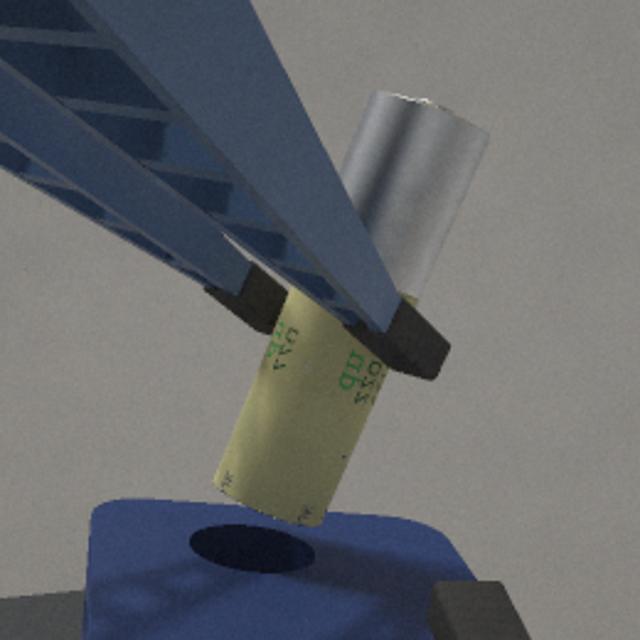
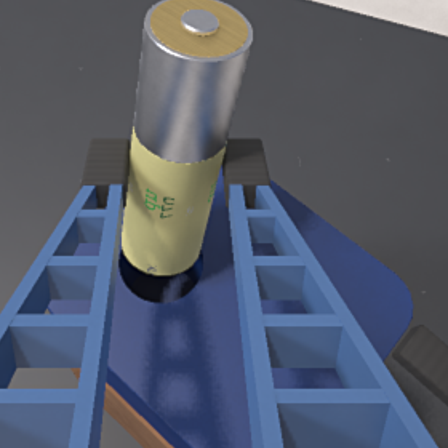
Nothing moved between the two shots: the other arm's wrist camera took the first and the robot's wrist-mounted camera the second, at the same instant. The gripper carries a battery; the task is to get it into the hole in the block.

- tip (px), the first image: [266, 503]
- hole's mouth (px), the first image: [252, 547]
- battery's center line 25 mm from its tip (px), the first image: [321, 373]
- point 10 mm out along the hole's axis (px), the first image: [259, 496]
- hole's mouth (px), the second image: [161, 261]
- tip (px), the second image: [160, 242]
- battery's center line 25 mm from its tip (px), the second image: [171, 180]
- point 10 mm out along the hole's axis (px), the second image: [160, 248]
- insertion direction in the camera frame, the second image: [0.00, 0.49, 0.87]
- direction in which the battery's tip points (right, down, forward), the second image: [-0.12, 0.70, 0.71]
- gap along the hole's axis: 8.2 mm
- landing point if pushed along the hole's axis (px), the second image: [161, 253]
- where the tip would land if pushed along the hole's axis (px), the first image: [260, 545]
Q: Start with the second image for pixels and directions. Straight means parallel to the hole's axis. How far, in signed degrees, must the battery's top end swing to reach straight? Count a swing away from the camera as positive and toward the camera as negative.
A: -14°
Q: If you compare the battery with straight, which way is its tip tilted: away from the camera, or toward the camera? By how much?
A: Toward the camera, 14 degrees
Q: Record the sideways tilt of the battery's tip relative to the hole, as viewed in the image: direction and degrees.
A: Left, 8°
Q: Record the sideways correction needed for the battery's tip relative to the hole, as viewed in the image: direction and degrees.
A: Right, 8°
